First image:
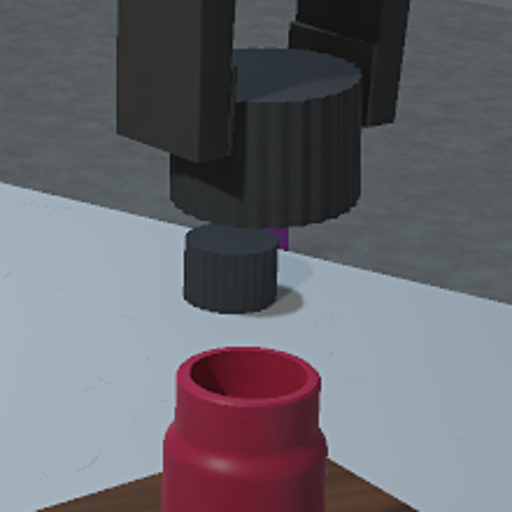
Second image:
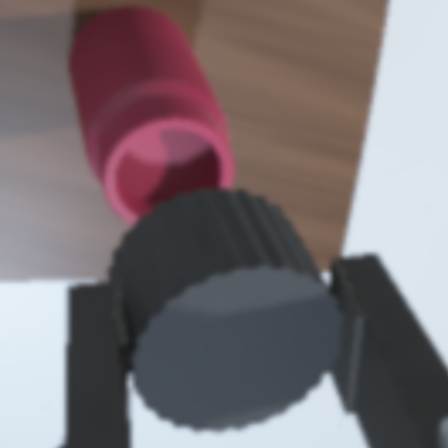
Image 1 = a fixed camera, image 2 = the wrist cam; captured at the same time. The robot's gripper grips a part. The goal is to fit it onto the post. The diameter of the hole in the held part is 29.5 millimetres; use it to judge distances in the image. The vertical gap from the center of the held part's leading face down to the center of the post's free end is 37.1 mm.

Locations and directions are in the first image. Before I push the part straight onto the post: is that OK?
Not yet. Swing the part's rear end 2.5 deg to the right, pivoting on its leading end. Move the part 1.5 mm to the left and 1.4 mm further from the camera. Then push it straight on.
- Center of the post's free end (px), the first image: x=248, y=374
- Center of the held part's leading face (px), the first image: x=264, y=195
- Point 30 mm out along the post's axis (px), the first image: x=255, y=228
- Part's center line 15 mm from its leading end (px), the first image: x=265, y=118
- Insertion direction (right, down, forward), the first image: [-0.03, 0.94, 0.33]
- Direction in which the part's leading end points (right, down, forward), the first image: [0.01, 0.94, 0.35]
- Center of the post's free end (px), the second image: x=169, y=177
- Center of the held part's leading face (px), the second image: x=204, y=270
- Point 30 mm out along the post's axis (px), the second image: x=197, y=257
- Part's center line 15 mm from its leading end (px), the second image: x=226, y=322
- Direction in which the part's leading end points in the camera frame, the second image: [-0.15, -0.39, 0.91]
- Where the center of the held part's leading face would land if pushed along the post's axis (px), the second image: x=168, y=168
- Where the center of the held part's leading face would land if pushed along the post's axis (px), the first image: x=256, y=377
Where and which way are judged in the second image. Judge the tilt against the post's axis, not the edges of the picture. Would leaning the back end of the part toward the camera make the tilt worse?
No
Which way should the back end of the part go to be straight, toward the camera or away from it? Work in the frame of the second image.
Toward the camera, by 1.6°.
